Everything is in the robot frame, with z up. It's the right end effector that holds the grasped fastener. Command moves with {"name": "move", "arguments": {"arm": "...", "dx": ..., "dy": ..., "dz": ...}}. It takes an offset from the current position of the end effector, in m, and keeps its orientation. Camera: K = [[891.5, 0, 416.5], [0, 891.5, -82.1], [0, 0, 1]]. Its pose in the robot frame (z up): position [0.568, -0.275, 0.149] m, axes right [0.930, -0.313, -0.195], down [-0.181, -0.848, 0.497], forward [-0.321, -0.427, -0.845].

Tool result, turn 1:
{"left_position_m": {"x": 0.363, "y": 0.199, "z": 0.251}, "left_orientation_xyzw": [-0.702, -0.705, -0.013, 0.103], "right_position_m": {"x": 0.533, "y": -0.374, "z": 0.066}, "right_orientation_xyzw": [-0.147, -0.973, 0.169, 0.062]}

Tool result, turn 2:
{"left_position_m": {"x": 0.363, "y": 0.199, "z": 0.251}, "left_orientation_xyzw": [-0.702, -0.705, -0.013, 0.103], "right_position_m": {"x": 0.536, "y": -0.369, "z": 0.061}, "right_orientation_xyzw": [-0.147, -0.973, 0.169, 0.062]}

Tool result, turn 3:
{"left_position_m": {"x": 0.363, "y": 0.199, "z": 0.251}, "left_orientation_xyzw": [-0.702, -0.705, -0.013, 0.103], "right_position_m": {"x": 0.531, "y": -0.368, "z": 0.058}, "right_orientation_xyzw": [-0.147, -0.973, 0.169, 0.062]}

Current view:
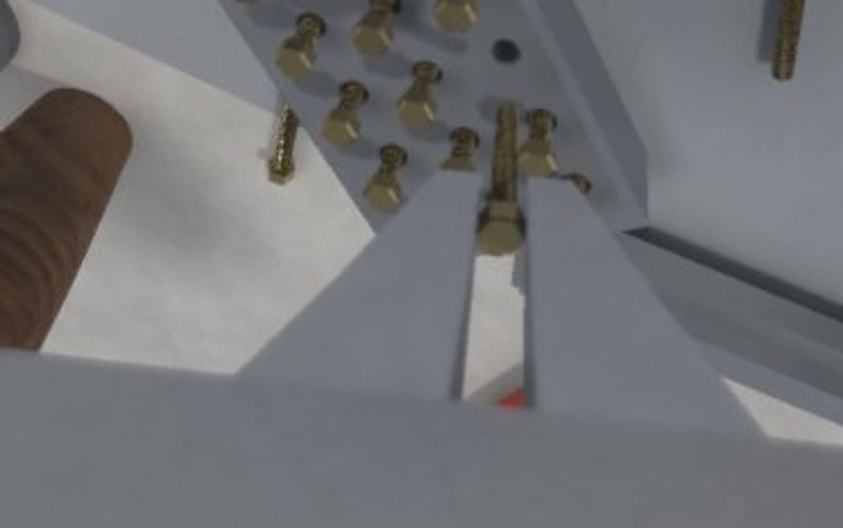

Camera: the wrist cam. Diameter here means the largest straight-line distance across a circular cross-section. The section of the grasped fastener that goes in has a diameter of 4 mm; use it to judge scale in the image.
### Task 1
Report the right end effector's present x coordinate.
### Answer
0.531

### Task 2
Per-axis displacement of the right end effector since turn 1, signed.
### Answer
{"x": -0.002, "y": 0.006, "z": -0.008}
